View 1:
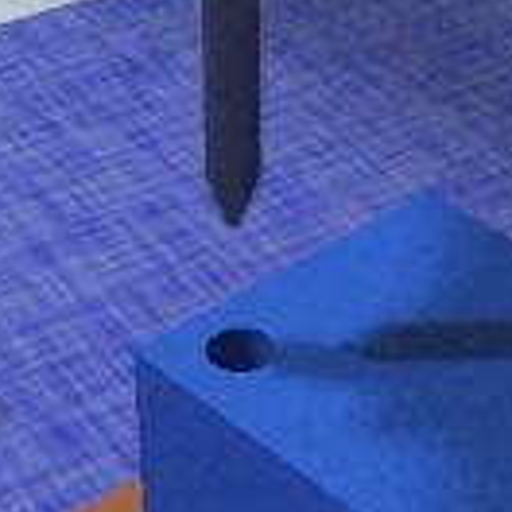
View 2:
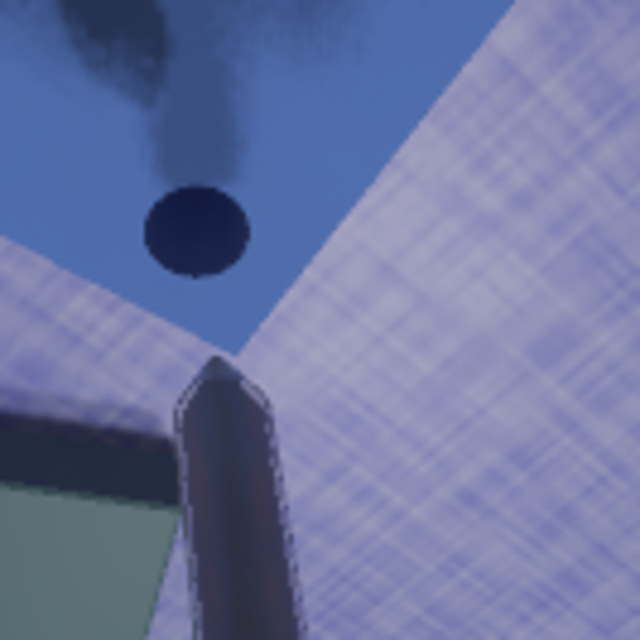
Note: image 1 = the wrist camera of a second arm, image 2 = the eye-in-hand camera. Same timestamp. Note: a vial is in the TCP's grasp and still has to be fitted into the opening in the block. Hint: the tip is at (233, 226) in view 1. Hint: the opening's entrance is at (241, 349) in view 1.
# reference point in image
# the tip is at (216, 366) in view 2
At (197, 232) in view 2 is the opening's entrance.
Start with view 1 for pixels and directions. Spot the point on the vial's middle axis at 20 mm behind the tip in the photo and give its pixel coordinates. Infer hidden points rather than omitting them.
(231, 99)

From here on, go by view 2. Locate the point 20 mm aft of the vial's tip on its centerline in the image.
(234, 508)

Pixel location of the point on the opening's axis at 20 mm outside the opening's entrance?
(211, 348)

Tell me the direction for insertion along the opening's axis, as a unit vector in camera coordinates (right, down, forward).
[-0.19, -0.66, 0.73]

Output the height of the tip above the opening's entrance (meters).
0.022

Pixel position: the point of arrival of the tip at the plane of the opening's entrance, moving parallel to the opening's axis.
(200, 239)

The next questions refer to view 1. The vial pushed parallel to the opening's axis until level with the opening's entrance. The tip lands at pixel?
(234, 350)

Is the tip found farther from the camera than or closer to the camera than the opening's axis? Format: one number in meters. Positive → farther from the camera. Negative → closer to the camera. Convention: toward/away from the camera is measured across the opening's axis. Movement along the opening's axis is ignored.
0.000

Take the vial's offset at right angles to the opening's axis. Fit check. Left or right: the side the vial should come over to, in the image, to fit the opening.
Right

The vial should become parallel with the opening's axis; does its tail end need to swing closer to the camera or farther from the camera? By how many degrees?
0.0°
